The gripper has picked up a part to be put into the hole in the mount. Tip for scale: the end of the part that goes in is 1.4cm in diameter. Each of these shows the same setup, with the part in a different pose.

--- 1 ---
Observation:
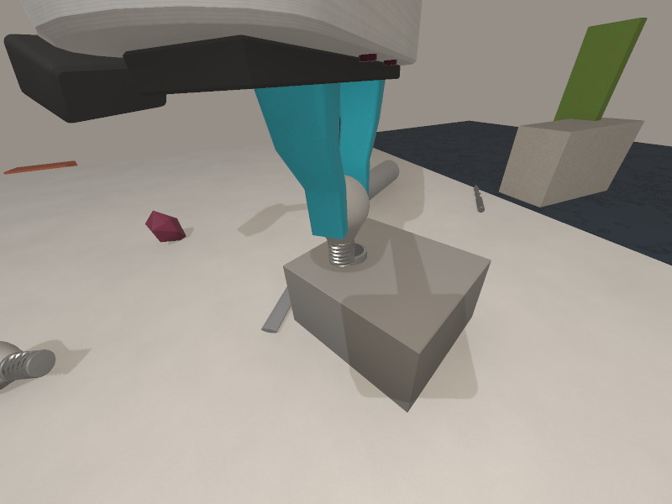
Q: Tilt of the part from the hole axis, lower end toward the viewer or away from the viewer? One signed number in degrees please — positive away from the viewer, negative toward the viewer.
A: 0
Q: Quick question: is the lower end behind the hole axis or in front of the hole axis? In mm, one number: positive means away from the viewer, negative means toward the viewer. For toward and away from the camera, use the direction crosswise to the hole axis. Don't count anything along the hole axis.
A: -10.1
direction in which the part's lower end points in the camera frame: [0.05, 0.83, 0.55]
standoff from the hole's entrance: 0.2 mm

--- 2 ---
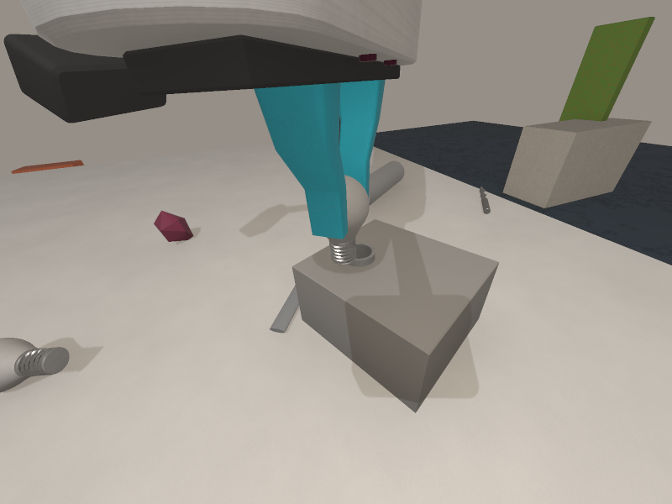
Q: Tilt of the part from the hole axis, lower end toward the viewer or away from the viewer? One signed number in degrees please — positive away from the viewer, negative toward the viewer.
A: +5
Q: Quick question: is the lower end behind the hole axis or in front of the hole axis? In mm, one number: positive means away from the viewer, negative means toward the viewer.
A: -8.6
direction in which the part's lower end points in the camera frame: [0.09, 0.78, 0.61]
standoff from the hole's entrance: 1.9 mm

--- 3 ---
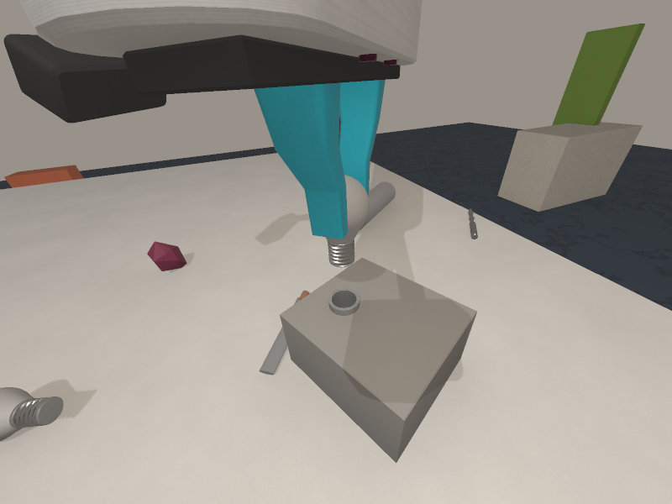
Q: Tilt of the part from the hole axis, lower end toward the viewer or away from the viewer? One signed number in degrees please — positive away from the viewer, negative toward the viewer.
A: 0
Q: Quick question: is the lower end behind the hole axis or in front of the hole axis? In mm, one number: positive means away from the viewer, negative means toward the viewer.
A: 0.0
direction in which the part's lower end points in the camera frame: [0.05, 0.83, 0.55]
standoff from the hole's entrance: 28.2 mm
